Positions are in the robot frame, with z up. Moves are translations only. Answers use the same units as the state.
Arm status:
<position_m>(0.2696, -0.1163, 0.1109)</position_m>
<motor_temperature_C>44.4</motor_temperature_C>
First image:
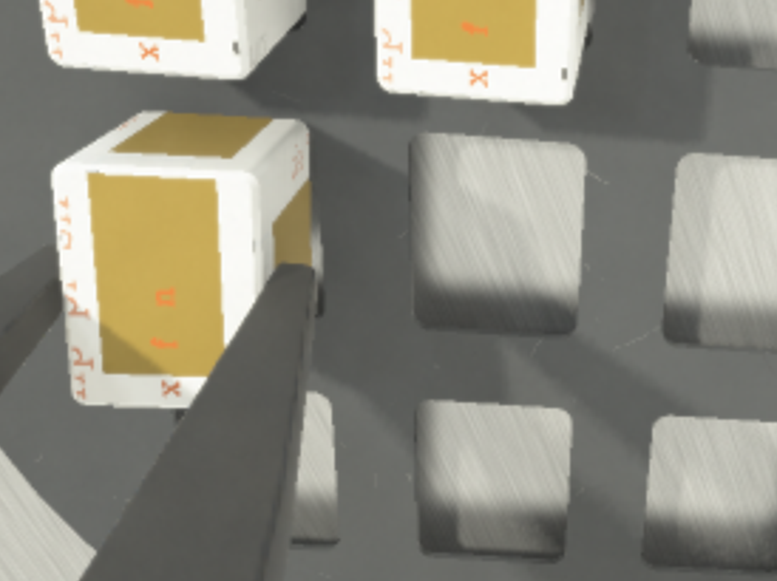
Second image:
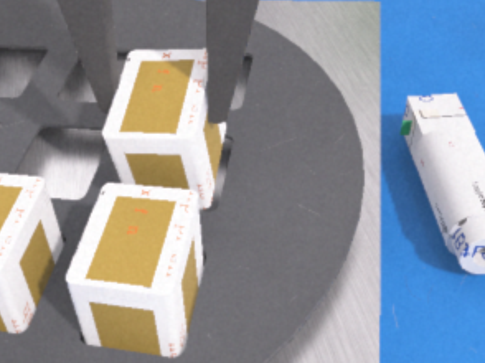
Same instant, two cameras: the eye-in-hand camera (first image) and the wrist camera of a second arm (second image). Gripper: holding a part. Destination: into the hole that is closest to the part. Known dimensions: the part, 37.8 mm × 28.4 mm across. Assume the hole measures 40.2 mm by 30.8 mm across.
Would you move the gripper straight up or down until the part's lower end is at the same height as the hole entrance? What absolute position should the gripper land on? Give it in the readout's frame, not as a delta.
(0.2696, -0.1163, 0.1070)
